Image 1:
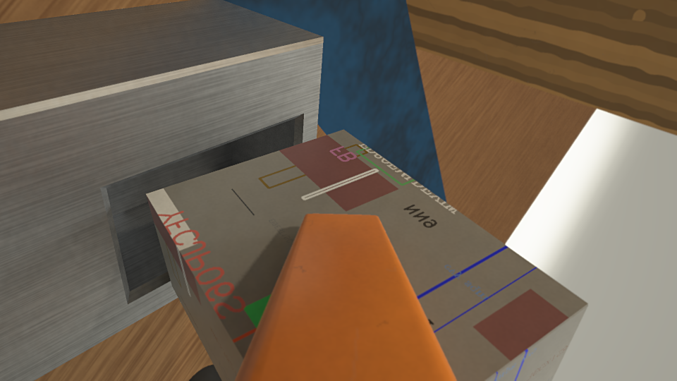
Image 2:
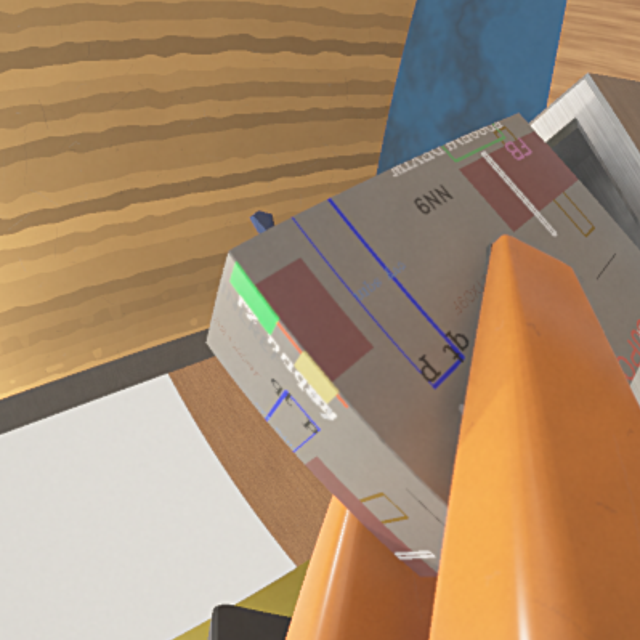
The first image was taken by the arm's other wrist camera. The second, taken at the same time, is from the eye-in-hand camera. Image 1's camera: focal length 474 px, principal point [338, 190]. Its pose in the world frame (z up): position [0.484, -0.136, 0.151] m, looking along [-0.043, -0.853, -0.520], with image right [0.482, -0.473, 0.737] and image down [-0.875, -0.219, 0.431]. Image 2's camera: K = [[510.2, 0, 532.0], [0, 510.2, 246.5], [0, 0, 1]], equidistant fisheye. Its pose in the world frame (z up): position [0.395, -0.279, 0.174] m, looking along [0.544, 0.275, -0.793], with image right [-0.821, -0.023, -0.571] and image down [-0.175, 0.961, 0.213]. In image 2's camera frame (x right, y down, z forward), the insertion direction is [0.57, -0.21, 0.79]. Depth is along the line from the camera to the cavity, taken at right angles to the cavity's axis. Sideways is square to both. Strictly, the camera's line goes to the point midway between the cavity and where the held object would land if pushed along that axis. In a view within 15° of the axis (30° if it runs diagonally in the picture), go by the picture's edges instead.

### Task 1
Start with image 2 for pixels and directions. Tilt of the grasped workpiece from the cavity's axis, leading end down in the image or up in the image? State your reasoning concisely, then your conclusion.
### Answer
Leading end at [556, 237]
50 mm back along its center line: [446, 343]
If it were straight, that would be at [414, 290]
The difference has a component of 61.4 px down in the image
At about 5.31 px/mm, that's 61.4 / 5.31 = 11.6 mm
Its rear end leans asin(11.6 / 50) = 13° that way, so its leading end points up in the image
=> Up

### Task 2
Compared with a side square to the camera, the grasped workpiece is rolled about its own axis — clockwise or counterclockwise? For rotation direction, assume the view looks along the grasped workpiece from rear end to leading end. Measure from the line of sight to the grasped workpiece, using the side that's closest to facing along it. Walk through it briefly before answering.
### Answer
Across its leading end, its midline runs from [482, 153] to [628, 320]
Square to the camera, that would run from [479, 157] to [633, 317]
So it's rolled about 3° clockwise
=> Clockwise

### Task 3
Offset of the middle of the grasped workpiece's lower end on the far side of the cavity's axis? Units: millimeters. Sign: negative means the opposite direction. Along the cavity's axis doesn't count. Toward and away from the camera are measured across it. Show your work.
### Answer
Image 2: leading end at [556, 237], cavity at [585, 254]
Image 1: leading end at [260, 205], cavity at [222, 201]
Let g be the gap along the axis, d the offset away from image 2's camera, and s the offset downward in image 2
s ≈ -7.2 mm
In image 2 it looks 4.9 mm out along the axis: 0.54 g + 0.84 d + 0.04 s = 4.9
In image 1 it looks 9.3 mm out along the axis: 0.74 g - 0.46 d - 0.49 s = 9.3
Solving: g = 8.3 mm, d = 0.8 mm
=> +0.8

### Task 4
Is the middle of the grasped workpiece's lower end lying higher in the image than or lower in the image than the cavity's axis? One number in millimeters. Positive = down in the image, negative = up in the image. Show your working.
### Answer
Leading end at [556, 237], cavity at [585, 254]
Gap along the axis ≈ 8.3 mm
Pushed straight in, it lands at [572, 231]
Its miss has a component of 26.4 px up in the image
Scale that way ≈ 3.64 px/mm
Offset = 26.4 / 3.64 = 7.3 mm
=> -7.3

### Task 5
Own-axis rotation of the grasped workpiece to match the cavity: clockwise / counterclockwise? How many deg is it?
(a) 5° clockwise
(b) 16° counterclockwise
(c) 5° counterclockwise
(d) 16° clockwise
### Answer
a

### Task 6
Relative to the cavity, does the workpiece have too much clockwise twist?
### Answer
No.

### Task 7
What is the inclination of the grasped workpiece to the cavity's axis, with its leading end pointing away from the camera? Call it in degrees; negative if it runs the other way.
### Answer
+1
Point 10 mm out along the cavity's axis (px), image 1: [243, 217]
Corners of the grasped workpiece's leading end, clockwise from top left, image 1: [145, 193], [343, 129], [341, 213], [171, 285]
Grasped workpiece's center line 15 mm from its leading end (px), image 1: [284, 233]
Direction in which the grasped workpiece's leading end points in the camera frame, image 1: [-0.56, -0.49, 0.66]
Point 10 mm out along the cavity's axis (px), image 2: [566, 263]
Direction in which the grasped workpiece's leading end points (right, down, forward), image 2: [0.45, -0.41, 0.79]
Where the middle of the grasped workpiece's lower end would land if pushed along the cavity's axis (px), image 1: [242, 193]
